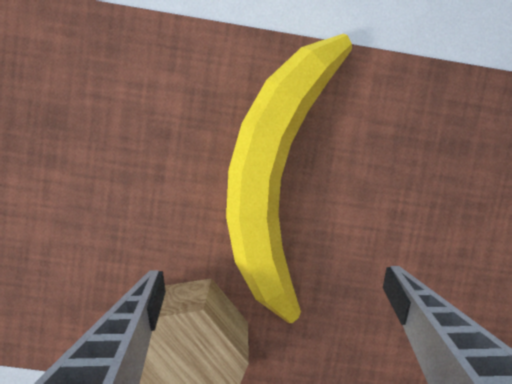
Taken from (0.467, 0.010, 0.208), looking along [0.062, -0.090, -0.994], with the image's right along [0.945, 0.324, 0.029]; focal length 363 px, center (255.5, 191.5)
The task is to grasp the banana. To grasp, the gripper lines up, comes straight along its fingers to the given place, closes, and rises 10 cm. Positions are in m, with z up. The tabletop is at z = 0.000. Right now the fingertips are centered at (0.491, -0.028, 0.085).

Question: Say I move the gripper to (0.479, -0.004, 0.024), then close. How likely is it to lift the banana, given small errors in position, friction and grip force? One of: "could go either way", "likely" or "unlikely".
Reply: could go either way
